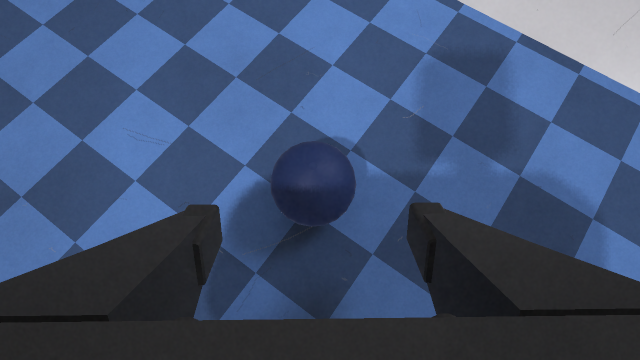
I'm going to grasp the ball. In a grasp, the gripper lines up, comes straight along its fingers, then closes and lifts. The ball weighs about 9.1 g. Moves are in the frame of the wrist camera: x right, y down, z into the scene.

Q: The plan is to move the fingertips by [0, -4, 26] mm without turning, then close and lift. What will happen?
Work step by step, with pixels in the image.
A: Open fingertips: [237, 206] and [391, 204]
Their height above the table: 11 mm
Way in: clear.
The fingers overlap it by 13 mm from their tips.
Width at the pads: 29 mm
Once gripped, the pads press on it about 10° from head-on.
Weight: about 9.1 g
Center of mass: [313, 183]
The pads can hold that.
Answer: It's held firmly, and lifts cleanly.

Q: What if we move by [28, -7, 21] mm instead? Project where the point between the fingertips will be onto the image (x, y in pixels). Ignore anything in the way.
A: [396, 197]

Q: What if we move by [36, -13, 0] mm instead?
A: [433, 179]
